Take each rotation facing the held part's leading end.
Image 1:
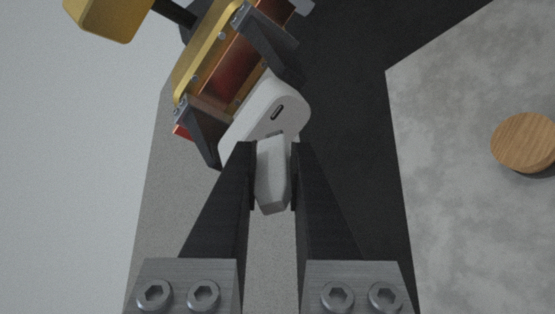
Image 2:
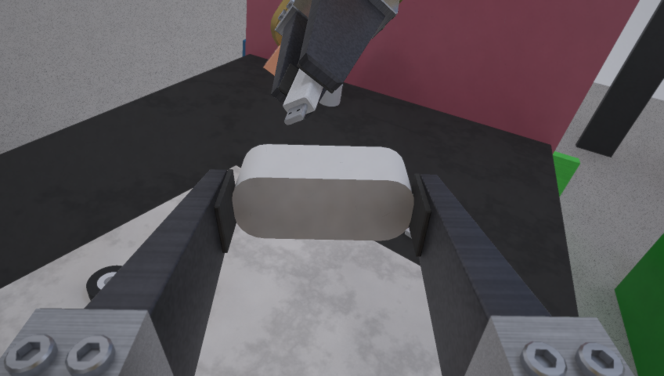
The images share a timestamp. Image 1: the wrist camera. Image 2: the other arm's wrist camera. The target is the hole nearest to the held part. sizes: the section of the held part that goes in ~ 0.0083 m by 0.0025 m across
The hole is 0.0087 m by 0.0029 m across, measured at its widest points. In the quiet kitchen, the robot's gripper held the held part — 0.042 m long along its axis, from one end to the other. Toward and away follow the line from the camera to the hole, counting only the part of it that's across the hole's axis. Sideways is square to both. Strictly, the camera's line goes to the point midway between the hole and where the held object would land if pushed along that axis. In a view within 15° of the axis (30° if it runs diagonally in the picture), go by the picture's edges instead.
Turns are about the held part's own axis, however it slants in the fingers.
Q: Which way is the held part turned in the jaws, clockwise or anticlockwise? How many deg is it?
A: Clockwise, 22°
